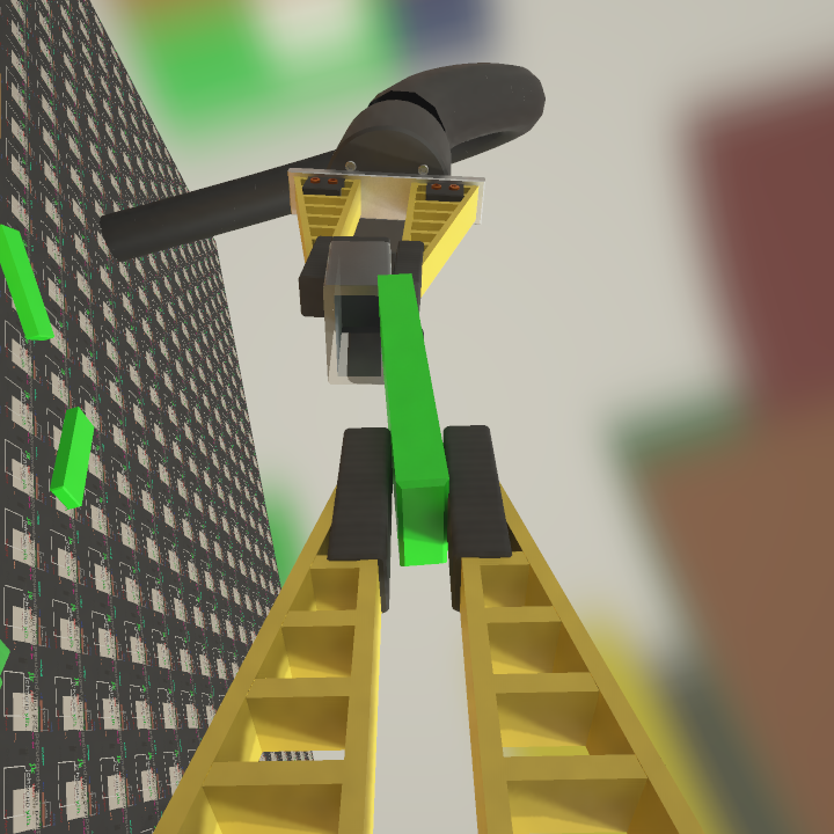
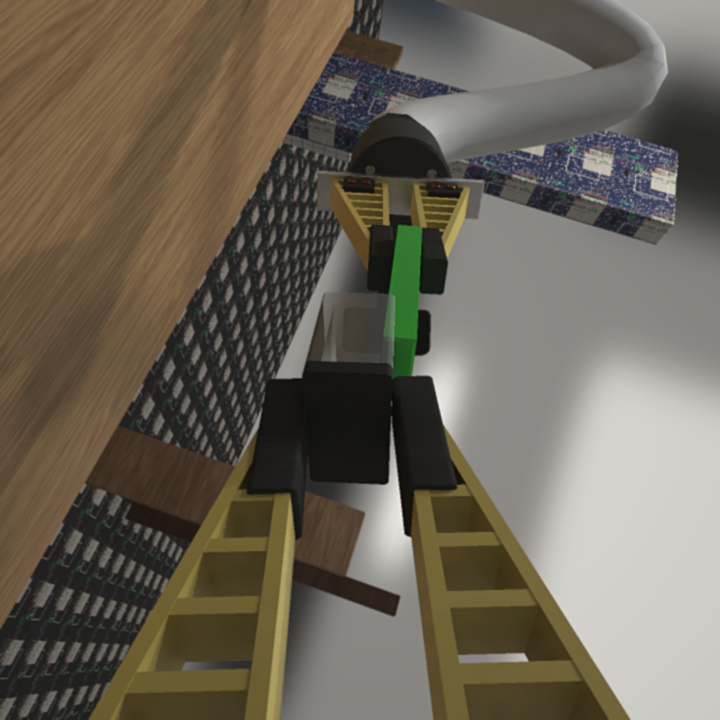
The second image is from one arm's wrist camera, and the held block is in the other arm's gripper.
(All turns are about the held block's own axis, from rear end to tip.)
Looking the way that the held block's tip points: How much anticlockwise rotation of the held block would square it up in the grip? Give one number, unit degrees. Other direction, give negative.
0
